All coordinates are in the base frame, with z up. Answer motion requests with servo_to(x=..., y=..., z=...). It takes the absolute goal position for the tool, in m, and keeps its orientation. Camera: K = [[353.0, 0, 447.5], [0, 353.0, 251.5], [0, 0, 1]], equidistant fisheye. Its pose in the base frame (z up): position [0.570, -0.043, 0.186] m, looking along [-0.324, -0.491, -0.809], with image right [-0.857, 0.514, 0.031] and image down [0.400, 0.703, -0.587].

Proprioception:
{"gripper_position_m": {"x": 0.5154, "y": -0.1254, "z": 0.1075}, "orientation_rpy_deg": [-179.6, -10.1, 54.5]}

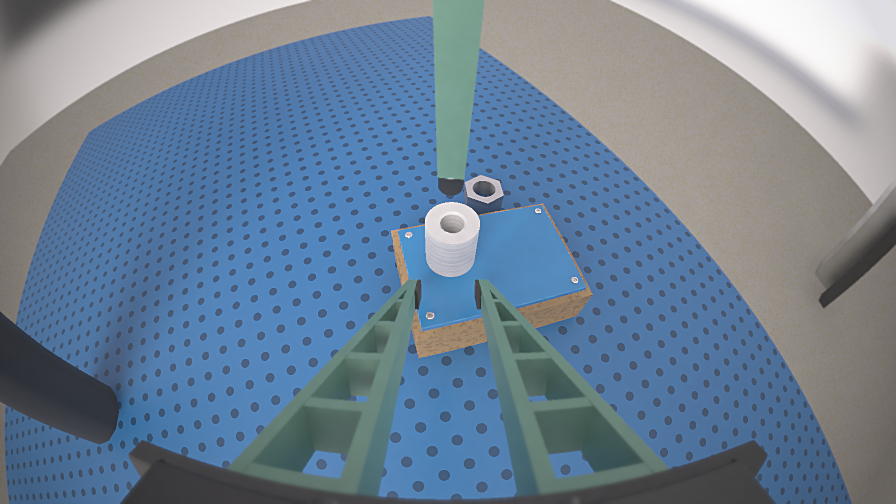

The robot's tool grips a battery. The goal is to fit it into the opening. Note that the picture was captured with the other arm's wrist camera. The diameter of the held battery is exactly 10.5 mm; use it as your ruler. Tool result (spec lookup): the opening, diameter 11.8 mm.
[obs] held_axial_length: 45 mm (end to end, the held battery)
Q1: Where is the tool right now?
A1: {"x": 0.5154, "y": -0.1254, "z": 0.1075}
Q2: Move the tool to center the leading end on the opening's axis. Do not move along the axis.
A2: servo_to(x=0.5111, y=-0.1287, z=0.1075)
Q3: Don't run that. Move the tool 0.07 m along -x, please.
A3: servo_to(x=0.4454, y=-0.1254, z=0.1075)
